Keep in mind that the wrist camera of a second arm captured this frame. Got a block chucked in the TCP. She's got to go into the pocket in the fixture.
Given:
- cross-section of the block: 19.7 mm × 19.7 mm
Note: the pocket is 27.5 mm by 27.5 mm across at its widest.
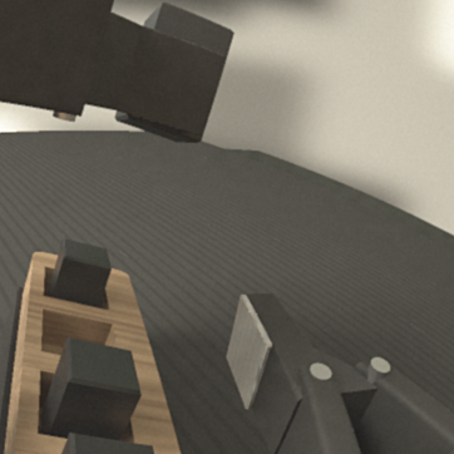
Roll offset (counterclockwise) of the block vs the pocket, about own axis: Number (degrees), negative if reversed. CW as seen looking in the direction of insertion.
-1

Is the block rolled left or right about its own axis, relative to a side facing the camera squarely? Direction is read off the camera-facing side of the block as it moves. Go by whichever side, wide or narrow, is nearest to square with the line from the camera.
Right

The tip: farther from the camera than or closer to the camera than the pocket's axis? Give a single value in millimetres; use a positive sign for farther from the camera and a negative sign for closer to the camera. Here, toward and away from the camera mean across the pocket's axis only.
-15.7

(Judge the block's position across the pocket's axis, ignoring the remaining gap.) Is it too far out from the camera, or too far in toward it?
Too far in toward the camera, 15.7 mm.

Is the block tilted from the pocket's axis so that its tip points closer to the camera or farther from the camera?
Closer

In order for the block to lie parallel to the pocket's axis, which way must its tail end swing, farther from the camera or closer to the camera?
Closer
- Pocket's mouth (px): x=79, y=336
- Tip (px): x=154, y=131

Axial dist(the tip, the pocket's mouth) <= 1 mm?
No
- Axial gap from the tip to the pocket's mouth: 76.0 mm
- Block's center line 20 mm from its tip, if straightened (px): x=176, y=60
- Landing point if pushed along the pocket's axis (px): x=77, y=362
